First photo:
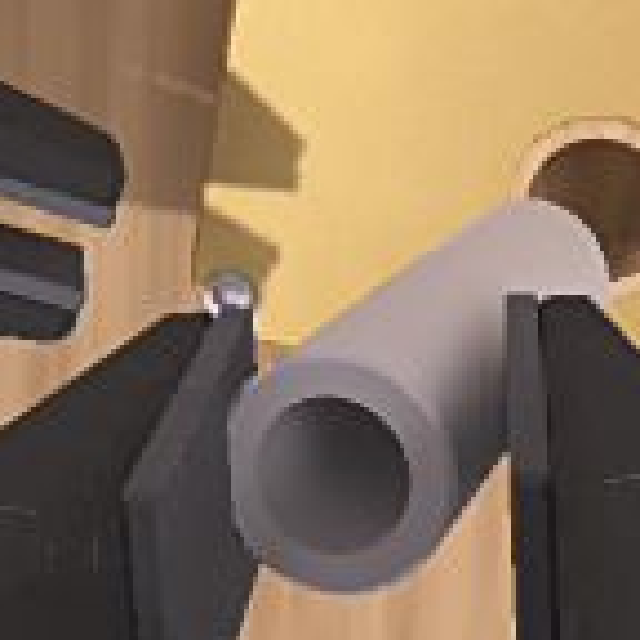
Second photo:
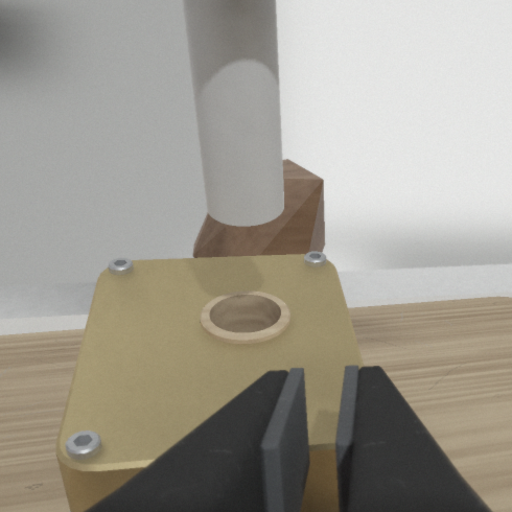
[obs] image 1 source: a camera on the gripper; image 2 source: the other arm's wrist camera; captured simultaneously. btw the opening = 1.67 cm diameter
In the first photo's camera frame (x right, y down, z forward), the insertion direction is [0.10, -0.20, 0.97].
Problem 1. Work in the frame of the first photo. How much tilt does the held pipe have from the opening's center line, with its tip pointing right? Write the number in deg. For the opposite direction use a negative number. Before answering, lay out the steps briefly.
Tip at [526, 280]
50 mm back along its center line: [373, 434]
If it were straight, that would be at [440, 475]
The difference has a component of 66.8 px left
At about 14.56 px/mm, that's 66.8 / 14.56 = 4.6 mm
Its rear end leans asin(4.6 / 50) = 5° that way, so its tip points right
Answer: 5
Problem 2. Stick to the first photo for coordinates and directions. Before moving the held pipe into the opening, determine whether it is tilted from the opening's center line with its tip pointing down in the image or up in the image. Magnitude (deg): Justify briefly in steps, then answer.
Tip at [526, 280]
50 mm back along its center line: [373, 434]
If it were straight, that would be at [440, 475]
The difference has a component of 37.1 px up in the image
At about 14.06 px/mm, that's 37.1 / 14.06 = 2.6 mm
Its rear end leans asin(2.6 / 50) = 3° that way, so its tip points down in the image
Answer: 3° down
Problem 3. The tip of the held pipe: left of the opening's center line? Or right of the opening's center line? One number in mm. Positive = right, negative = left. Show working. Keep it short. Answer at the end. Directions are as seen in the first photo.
Tip at [526, 280], opening at [598, 210]
Gap along the axis ≈ 29.8 mm
Pushed straight in, it lands at [557, 210]
Its miss has a component of 41.6 px left
Scale that way ≈ 8.84 px/mm
Offset = 41.6 / 8.84 = 4.7 mm
Answer: -4.7
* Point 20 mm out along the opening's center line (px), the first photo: [583, 255]
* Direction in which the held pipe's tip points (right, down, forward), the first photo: [0.19, -0.15, 0.97]
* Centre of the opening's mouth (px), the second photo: [245, 313]
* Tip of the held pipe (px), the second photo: [246, 205]
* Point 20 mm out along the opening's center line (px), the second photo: [242, 237]
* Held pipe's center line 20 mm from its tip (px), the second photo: [238, 115]
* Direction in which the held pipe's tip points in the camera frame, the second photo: [-0.06, 0.78, 0.63]
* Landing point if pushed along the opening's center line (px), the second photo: [251, 323]
